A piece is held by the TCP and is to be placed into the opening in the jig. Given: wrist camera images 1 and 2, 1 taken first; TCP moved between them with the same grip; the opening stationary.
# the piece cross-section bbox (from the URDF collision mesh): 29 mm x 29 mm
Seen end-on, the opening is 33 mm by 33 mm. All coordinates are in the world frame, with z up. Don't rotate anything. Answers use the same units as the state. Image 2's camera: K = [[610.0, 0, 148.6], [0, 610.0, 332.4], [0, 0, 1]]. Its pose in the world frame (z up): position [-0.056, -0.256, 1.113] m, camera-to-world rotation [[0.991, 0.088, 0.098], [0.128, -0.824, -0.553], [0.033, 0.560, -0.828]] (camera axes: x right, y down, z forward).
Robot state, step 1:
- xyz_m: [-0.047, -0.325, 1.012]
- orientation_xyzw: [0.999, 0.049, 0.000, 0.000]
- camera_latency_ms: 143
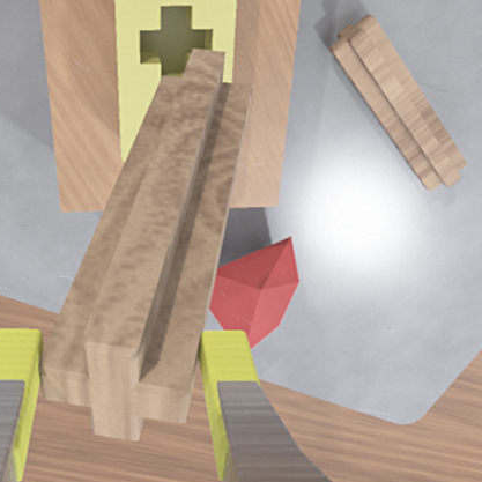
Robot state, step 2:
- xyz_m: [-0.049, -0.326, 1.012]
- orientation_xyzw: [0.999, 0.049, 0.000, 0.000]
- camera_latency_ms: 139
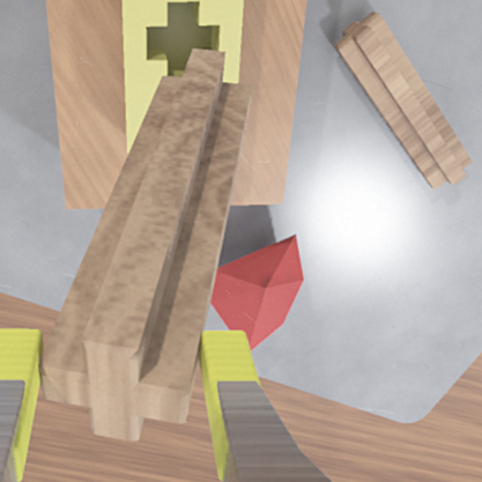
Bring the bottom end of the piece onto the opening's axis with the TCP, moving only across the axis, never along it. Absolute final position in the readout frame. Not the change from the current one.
[-0.050, -0.325, 1.012]
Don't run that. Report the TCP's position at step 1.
[-0.047, -0.325, 1.012]
